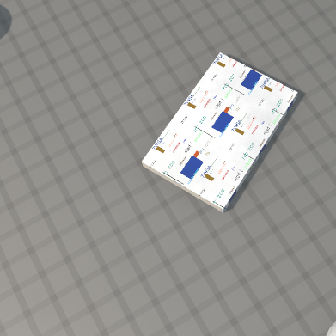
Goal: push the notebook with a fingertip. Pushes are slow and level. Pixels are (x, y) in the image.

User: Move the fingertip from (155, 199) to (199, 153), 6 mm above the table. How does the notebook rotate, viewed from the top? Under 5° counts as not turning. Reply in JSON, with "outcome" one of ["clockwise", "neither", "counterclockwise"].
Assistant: {"outcome": "neither"}
